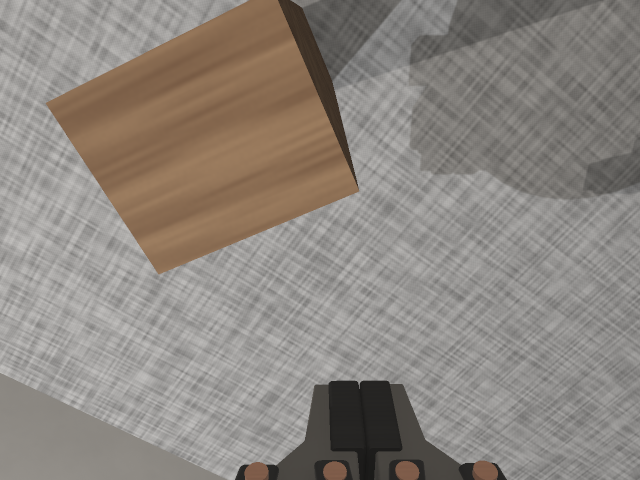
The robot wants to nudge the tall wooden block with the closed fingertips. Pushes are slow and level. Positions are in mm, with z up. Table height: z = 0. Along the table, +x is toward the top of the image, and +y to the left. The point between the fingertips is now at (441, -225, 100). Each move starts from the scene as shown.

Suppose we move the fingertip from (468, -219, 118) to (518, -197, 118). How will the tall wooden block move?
It starts to tip over.

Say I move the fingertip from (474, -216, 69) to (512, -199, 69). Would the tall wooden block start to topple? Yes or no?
Yes
